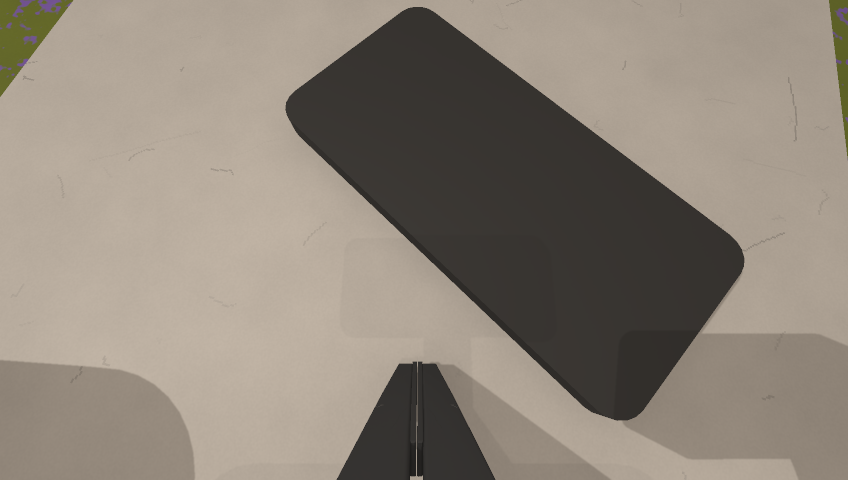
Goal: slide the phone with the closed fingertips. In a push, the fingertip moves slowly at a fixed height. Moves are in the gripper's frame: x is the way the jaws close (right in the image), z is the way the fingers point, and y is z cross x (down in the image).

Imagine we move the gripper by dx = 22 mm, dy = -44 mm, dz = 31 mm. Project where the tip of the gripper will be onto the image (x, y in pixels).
(481, 212)

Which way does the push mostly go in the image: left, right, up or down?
up

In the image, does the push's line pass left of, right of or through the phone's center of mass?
Through it

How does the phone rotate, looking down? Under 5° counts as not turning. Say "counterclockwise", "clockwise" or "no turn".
no turn
